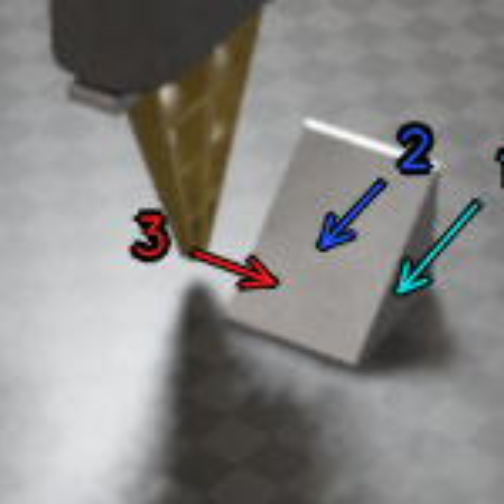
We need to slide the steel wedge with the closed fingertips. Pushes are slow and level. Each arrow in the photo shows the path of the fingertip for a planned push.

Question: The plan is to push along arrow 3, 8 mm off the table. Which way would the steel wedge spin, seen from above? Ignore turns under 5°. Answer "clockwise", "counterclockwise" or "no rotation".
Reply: counterclockwise
